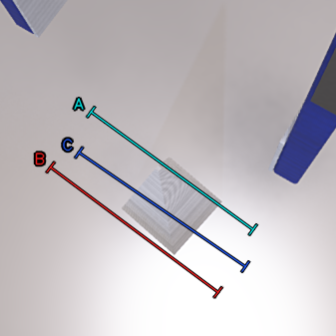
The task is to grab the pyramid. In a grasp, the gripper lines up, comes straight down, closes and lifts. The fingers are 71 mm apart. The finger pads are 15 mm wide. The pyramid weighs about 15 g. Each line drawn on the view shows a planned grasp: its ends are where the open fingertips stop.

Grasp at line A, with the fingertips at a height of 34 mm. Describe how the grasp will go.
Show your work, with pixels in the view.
Open fingertips: (91, 111) and (253, 229)
Way in: clear.
The fingers overlap it by 21 mm from their tips.
Width at the pads: 11 mm
Once gripped, the pads press on it about 15° from head-on.
Weight: about 15 g
Center of mass: (169, 197), 2 mm horizontally from the middle of where it's gripped
The pads can hold that.
Answer: It's held firmly, and lifts cleanly.
